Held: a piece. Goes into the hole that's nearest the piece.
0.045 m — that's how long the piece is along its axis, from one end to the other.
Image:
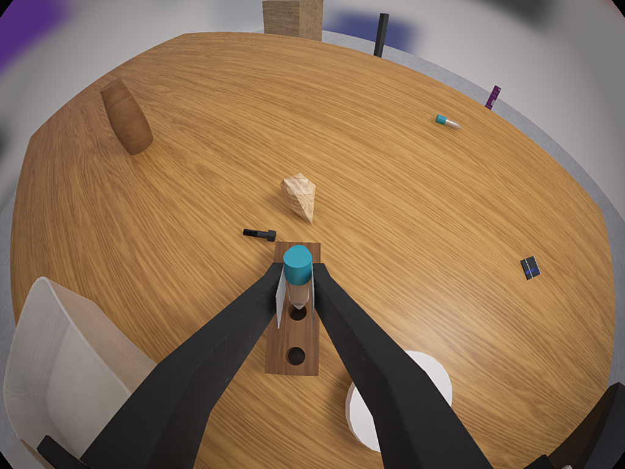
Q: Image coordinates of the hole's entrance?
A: (297, 311)
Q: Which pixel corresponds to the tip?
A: (299, 307)
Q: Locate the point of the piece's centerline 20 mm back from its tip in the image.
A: (298, 288)
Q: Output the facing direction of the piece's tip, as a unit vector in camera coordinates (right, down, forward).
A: [-0.02, 0.77, 0.63]
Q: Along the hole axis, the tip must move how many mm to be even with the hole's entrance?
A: Hard to tell when looking along the axis: roughly 0 to 12 mm. A side view would help.
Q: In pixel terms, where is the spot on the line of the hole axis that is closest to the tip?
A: (296, 309)
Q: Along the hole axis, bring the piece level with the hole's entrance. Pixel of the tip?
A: (299, 309)
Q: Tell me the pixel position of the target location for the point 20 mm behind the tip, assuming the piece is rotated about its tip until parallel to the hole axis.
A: (298, 300)
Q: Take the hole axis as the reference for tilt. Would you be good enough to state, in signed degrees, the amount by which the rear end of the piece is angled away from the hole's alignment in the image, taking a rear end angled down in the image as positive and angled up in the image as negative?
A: -21°
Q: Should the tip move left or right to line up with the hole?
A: Left
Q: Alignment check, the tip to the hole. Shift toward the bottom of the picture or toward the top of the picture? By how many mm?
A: 1.2 mm down
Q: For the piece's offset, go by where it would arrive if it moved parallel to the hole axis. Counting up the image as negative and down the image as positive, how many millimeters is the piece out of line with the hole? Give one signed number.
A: -1.2 mm
